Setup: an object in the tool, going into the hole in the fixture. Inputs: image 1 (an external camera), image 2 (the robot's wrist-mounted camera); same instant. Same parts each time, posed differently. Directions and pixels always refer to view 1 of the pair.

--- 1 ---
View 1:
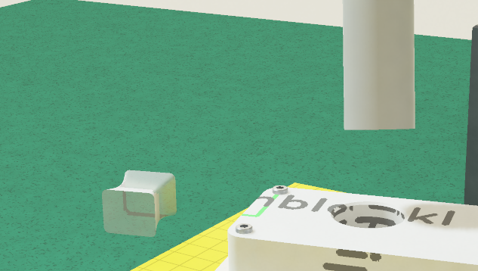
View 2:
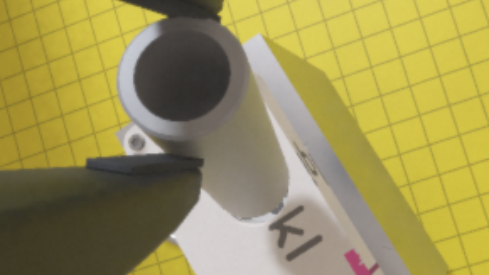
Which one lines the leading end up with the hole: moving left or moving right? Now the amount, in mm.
2.8 mm left
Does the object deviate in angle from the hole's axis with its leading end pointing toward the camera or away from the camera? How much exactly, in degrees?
16 deg toward
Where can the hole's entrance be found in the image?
(368, 214)

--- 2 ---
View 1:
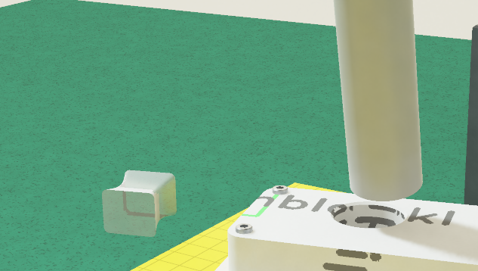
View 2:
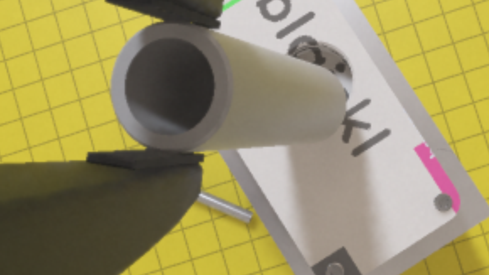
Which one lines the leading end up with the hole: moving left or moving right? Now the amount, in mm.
5.2 mm left
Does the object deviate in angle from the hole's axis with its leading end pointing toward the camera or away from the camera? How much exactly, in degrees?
11 deg away
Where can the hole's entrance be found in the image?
(368, 214)

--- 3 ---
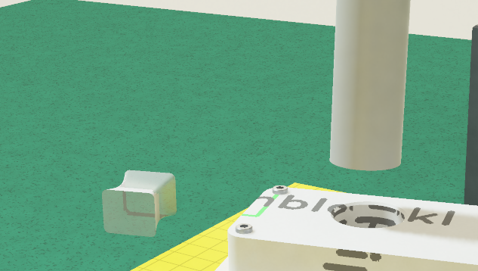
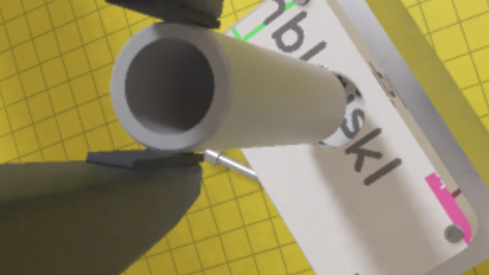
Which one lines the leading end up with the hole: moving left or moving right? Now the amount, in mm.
1.5 mm right
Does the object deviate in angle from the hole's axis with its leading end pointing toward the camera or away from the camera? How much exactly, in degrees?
3 deg toward
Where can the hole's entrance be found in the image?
(368, 214)

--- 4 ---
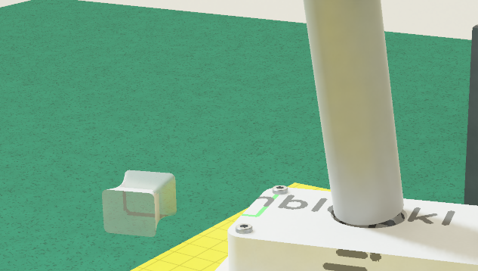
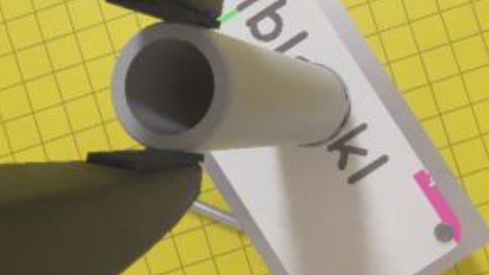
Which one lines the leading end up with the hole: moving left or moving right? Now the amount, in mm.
0.1 mm right
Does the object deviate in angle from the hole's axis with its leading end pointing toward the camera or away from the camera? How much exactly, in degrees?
9 deg away
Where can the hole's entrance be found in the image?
(368, 214)

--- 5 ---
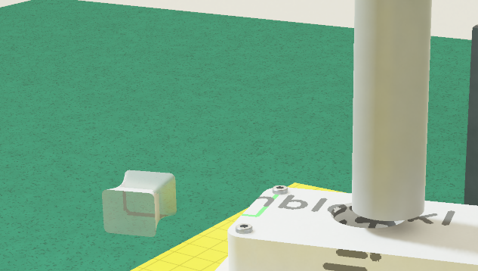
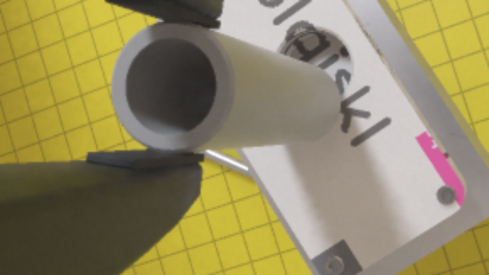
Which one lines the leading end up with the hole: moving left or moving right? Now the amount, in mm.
6.0 mm left
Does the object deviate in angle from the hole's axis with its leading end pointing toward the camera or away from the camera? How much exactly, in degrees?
0 deg
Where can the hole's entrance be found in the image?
(368, 214)

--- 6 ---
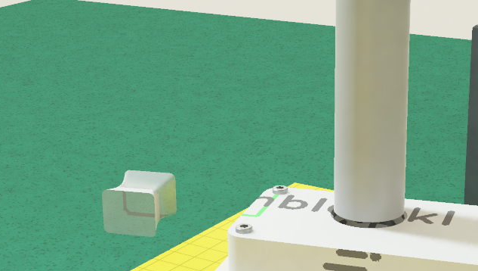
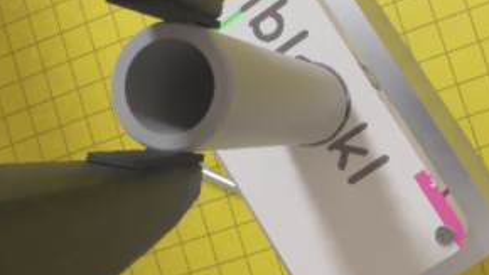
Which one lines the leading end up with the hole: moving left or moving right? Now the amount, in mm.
0.0 mm
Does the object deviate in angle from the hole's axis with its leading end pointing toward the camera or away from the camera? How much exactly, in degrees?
0 deg
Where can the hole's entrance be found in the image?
(368, 214)
